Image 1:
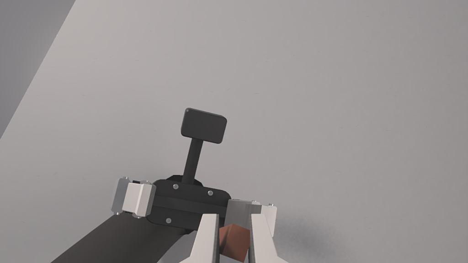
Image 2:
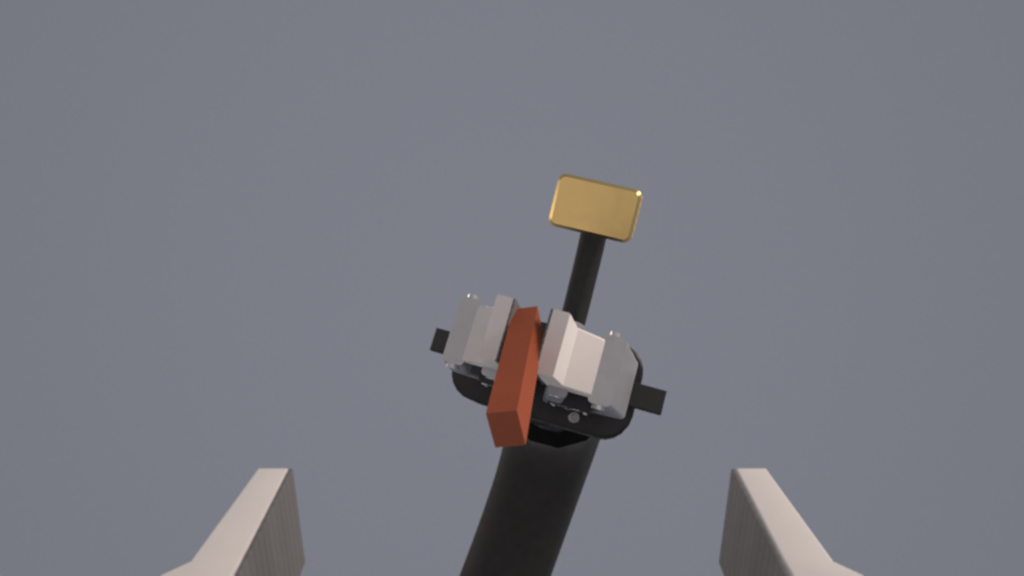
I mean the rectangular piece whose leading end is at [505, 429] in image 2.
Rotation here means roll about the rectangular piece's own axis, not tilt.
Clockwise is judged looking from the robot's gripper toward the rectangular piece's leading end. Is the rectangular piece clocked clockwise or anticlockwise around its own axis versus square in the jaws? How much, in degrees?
clockwise, 20°

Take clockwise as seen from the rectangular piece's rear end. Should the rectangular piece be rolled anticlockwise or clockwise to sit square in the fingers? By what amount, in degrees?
anticlockwise, 20°

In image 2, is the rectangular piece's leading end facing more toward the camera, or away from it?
toward
